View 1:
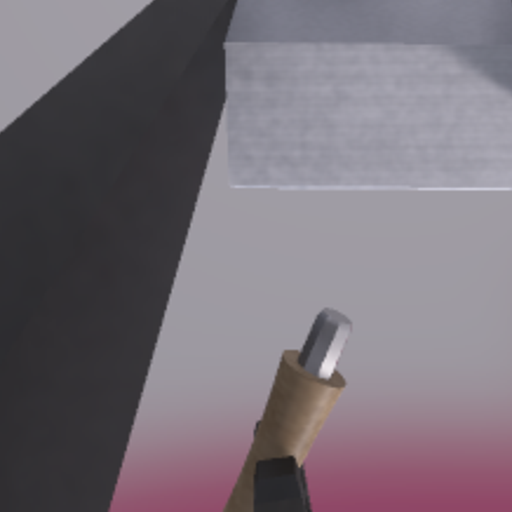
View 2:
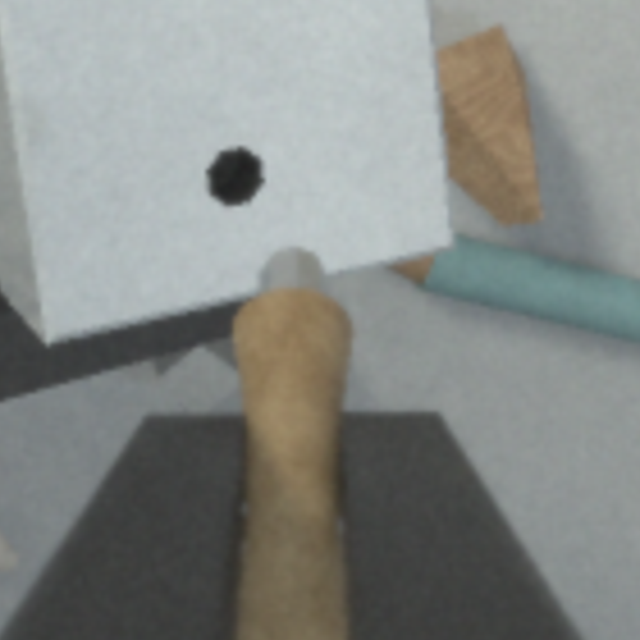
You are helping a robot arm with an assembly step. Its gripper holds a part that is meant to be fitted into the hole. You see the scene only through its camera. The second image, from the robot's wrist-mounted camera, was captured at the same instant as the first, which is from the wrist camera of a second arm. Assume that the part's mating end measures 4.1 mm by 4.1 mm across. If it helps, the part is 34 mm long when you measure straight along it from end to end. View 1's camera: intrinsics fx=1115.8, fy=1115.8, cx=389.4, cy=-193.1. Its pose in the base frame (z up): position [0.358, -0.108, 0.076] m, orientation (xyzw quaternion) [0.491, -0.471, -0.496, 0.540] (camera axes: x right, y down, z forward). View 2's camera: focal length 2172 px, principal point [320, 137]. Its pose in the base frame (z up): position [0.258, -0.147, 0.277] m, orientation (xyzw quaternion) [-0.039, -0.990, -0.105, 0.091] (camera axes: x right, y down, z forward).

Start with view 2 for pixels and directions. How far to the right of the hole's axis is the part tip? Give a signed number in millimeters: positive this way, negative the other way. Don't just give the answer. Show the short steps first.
Tip at [293, 267], hole at [235, 176]
Gap along the axis ≈ 23.7 mm
Pushed straight in, it lands at [182, 186]
Its miss has a component of 53.7 px to the left
Scale that way ≈ 12.64 px/mm
Offset = 53.7 / 12.64 = 4.2 mm
Answer: -4.2
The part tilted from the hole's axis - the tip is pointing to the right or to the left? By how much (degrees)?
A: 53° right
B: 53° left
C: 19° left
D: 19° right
D
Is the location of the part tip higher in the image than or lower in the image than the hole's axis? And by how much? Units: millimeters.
lower, 0.4 mm
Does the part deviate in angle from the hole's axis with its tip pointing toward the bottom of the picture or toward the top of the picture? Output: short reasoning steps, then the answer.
Tip at [293, 267]
20 mm back along its center line: [293, 501]
If it were straight, that would be at [418, 357]
The difference has a component of 148.1 px toward the bottom of the picture
At about 16.49 px/mm, that's 148.1 / 16.49 = 9.0 mm
Its back end leans asin(9.0 / 20) = 27° that way, so its tip points toward the top of the picture
Answer: up
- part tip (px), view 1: [337, 315]
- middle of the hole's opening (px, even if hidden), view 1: [338, 108]
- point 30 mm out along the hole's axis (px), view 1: [338, 336]
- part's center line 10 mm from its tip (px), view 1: [299, 402]
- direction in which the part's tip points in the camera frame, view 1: [0.42, -0.90, 0.15]
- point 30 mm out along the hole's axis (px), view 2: [391, 280]
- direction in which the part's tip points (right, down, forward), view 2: [-0.01, -0.63, 0.78]
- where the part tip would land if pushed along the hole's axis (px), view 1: [337, 128]
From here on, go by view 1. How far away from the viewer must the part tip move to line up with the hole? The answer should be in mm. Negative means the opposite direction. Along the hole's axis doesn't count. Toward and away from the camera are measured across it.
4.3
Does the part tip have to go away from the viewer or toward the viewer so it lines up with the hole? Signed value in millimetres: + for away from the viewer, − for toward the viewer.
4.3
